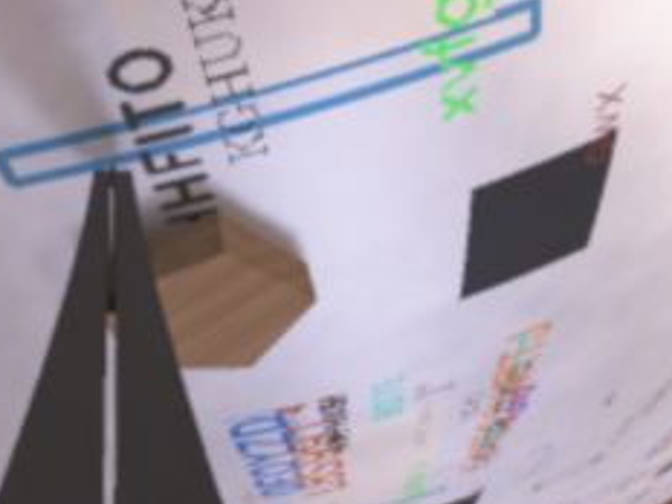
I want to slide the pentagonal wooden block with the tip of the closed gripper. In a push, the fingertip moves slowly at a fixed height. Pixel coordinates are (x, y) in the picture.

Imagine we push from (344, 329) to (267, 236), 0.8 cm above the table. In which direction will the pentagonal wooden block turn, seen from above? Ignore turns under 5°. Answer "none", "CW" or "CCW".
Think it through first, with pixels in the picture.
In the picture, it goes mostly up.
The center of mass is at (202, 304). Projected to the push's height, it's at (202, 310).
The push's line passes right of the center of mass.
Pushing up, right of the center of mass, turns it counterclockwise.
Answer: CCW
